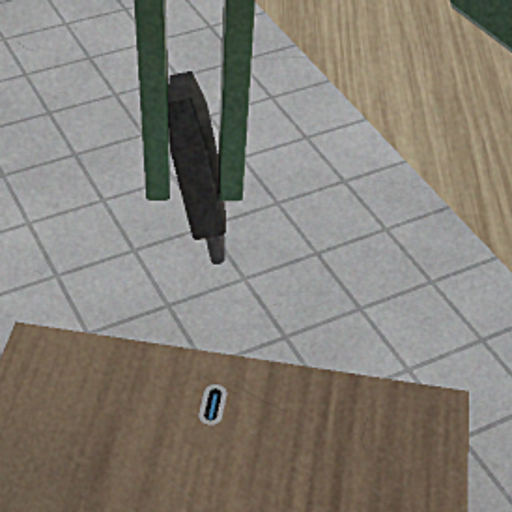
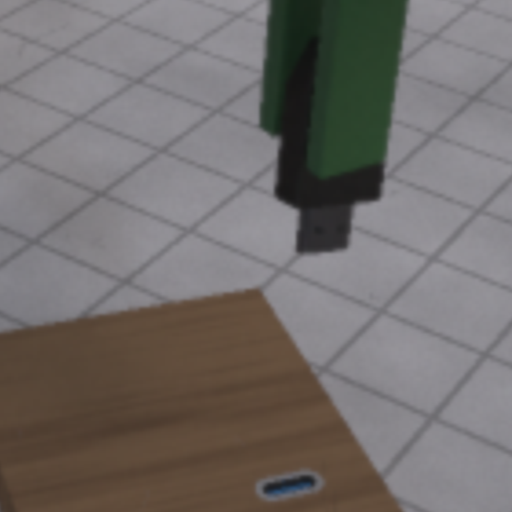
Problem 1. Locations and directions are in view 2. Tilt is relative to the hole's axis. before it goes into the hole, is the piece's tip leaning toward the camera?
yes
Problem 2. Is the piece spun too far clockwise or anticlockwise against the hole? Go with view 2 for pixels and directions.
anticlockwise
